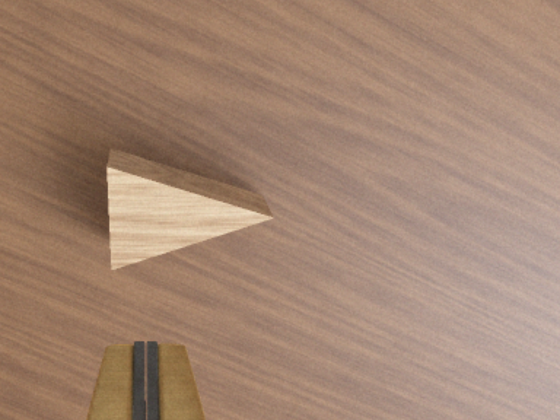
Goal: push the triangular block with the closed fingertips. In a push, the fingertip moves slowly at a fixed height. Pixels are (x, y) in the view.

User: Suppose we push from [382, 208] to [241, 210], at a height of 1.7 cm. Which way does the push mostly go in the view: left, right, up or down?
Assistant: left

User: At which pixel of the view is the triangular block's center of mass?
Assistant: [163, 207]

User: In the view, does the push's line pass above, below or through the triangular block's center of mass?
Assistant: Through it

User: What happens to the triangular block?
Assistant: It slides along with almost no turn.
